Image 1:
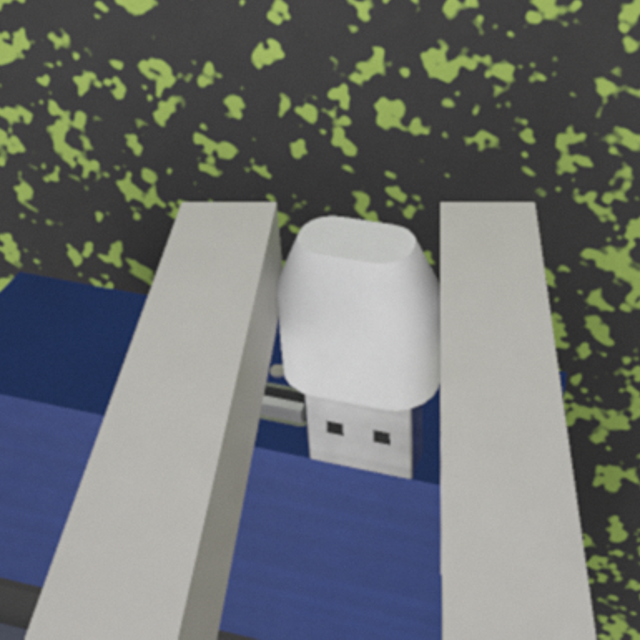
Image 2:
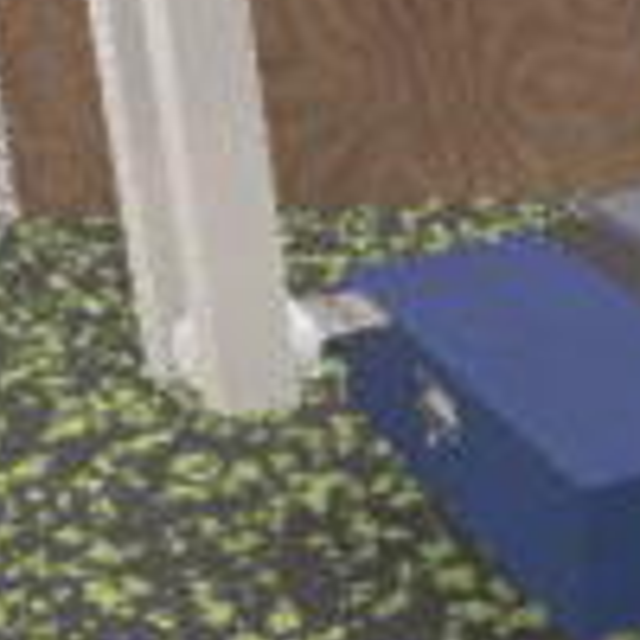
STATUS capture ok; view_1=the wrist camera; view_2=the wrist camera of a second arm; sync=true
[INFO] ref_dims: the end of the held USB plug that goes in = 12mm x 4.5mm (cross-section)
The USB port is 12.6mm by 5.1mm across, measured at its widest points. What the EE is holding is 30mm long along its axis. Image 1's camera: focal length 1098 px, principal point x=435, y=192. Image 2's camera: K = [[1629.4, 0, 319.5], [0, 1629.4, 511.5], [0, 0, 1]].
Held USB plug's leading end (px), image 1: x=366, y=455
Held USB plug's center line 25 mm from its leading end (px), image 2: x=216, y=351
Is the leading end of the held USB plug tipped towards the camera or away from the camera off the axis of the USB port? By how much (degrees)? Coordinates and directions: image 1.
Away, 1 degree
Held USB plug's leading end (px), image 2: x=374, y=318
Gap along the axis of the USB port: 2.4 mm
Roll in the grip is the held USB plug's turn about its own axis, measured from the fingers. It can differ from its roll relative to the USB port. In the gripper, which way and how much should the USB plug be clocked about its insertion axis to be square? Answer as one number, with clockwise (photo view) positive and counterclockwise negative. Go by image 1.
-15°
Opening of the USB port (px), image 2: x=435, y=404
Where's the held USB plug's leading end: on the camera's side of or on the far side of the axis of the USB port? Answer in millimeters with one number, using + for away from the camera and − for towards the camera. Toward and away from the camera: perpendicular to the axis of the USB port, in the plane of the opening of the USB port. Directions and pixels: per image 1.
-12.7
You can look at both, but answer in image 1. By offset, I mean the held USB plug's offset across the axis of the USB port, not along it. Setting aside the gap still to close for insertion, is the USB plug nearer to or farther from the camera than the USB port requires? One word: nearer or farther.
nearer
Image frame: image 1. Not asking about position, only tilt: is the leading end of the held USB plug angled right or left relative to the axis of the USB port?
Right
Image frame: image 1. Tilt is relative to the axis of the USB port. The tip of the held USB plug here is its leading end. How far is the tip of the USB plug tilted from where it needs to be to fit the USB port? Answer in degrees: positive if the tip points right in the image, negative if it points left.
+2°
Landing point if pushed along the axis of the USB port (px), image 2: x=389, y=314
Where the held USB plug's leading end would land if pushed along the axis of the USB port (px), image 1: x=366, y=471
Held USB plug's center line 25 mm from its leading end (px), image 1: x=358, y=277
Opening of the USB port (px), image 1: x=262, y=399
